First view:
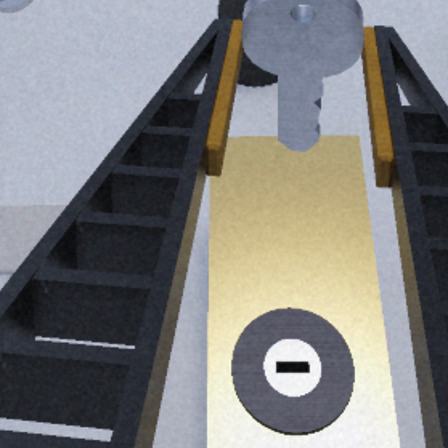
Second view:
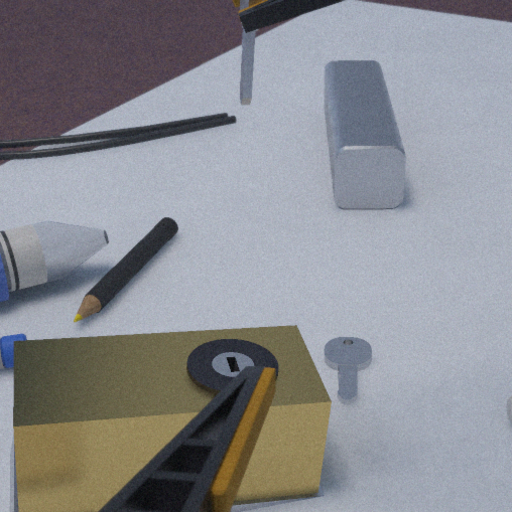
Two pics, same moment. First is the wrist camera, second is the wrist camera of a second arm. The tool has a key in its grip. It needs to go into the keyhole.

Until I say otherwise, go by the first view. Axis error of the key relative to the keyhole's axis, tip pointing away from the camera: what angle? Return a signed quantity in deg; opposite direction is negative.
-1
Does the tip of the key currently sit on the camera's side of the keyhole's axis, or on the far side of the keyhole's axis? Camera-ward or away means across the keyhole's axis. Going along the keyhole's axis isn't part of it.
Far side
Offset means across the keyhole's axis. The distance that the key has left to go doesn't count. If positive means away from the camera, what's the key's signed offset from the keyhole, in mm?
+2.5 mm
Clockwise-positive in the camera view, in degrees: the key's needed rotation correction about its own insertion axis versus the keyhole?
-5°
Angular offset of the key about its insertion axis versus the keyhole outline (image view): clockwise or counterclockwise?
clockwise
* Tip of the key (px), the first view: (299, 145)
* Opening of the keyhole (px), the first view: (292, 367)
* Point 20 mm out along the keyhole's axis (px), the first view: (293, 330)
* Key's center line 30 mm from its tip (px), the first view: (302, 34)
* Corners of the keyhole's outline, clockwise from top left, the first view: (275, 360), (309, 360), (310, 373), (275, 373)
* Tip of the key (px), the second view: (245, 103)
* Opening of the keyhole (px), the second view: (233, 364)
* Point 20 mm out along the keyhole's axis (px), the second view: (237, 312)
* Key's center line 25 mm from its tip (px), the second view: (249, 13)
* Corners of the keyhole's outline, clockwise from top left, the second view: (226, 357), (235, 356), (240, 371), (230, 372)
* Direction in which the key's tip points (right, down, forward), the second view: [-0.07, 0.86, 0.50]
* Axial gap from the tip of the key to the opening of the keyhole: 89.4 mm
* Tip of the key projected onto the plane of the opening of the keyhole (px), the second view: (225, 364)
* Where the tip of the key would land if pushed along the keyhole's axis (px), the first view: (292, 356)
